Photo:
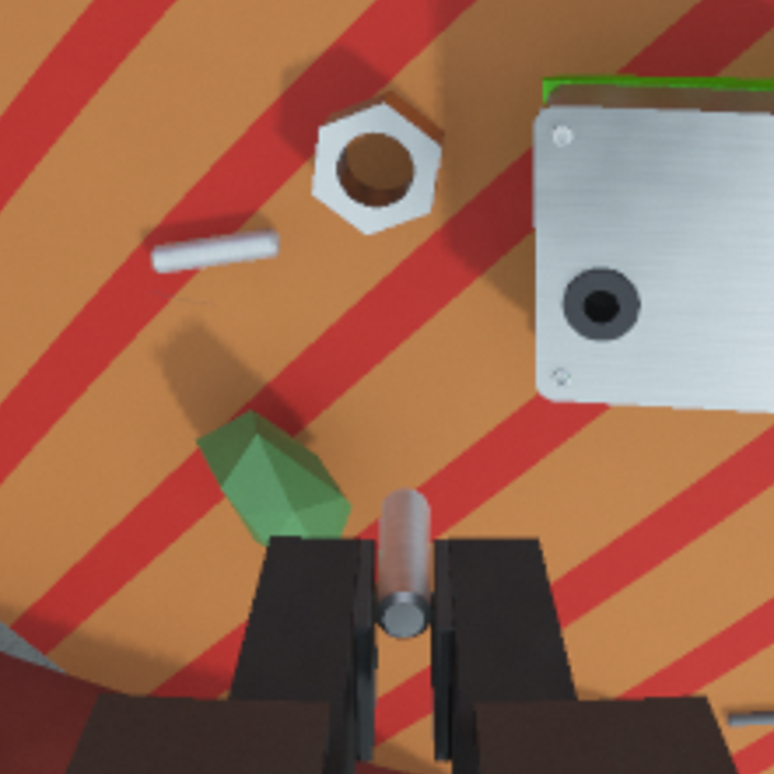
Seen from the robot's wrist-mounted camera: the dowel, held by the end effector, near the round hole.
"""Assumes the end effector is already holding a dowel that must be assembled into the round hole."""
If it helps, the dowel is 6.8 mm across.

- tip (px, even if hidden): (404, 506)
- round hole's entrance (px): (601, 307)
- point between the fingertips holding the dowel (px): (404, 602)
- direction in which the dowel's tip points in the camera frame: [-0.02, -0.32, 0.95]
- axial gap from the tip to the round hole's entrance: 72.4 mm
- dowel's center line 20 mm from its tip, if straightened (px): (370, 592)
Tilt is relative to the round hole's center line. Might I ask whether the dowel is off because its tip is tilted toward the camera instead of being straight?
No
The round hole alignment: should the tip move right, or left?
right
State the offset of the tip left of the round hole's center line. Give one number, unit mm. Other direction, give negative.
+23.1
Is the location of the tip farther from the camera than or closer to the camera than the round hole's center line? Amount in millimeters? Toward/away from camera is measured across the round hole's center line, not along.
7.1 mm farther
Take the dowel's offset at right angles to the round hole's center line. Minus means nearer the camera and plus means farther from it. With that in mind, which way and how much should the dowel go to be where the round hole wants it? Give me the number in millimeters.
-7.1 mm
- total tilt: 15.4°
